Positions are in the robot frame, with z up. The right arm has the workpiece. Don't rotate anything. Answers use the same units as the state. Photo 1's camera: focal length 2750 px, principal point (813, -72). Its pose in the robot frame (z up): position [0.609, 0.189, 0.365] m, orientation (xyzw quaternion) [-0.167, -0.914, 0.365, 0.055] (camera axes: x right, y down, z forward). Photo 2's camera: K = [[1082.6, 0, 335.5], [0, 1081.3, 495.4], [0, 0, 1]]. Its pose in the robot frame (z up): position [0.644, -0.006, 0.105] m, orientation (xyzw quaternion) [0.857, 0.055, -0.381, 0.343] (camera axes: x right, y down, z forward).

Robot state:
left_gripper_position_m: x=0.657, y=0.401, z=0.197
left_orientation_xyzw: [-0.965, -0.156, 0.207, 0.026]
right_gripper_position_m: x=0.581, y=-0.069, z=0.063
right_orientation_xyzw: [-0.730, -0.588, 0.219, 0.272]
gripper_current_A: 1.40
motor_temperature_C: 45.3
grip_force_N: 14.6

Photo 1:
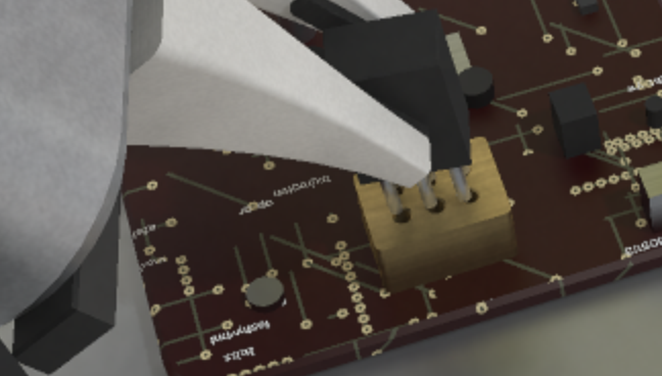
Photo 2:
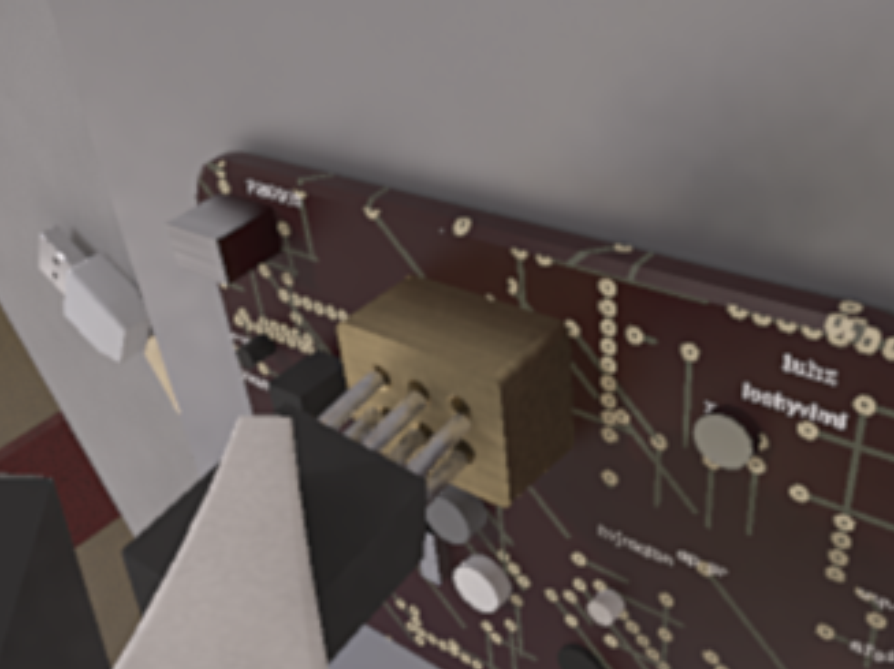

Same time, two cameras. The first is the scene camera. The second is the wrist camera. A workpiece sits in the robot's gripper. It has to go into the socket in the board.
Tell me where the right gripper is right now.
x=0.581, y=-0.069, z=0.063
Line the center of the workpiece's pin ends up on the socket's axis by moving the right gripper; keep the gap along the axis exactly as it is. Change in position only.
x=0.000, y=0.000, z=0.000
